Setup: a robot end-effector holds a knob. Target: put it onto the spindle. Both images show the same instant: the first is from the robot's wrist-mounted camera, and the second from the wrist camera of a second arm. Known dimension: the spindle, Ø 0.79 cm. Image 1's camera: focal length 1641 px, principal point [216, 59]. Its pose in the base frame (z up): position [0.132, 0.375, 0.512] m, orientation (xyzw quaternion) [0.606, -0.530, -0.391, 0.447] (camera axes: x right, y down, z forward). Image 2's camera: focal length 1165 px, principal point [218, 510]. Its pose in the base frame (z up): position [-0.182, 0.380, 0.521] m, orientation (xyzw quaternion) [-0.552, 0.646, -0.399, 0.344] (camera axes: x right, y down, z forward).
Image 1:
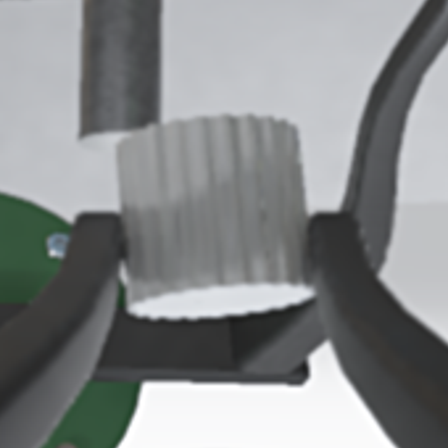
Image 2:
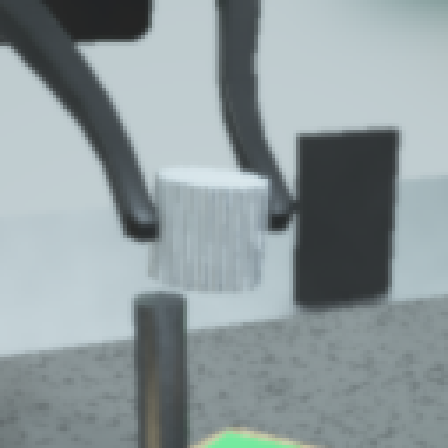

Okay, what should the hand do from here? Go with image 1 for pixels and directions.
Swing the knob's back end 5.3 degrees left, pivoting on its leading end. Shift the knob 8.1 mm left and 5.7 mm away from the camera. Then push it straight on.

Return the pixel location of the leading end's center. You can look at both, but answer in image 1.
[207, 138]

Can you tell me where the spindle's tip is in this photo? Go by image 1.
[119, 143]

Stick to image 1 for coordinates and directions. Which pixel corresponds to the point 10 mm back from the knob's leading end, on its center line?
[217, 247]

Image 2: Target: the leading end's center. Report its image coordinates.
[204, 278]

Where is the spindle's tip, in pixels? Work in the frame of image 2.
[159, 298]

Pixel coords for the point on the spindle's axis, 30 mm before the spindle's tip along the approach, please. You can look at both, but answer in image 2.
[153, 79]

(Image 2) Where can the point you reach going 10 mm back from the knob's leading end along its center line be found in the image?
[209, 211]

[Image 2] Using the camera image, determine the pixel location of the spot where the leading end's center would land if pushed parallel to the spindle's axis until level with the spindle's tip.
[204, 284]

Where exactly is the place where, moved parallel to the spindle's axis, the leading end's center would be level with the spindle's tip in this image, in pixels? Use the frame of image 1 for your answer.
[207, 129]
